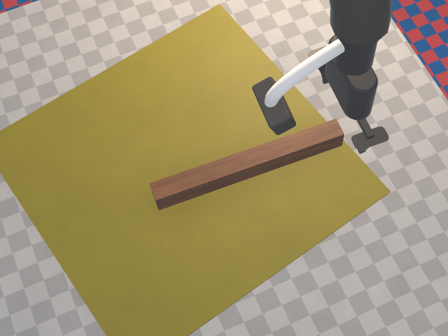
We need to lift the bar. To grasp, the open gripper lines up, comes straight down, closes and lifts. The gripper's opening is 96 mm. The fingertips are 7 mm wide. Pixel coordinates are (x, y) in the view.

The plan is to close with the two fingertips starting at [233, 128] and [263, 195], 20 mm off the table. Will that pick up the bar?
Yes.
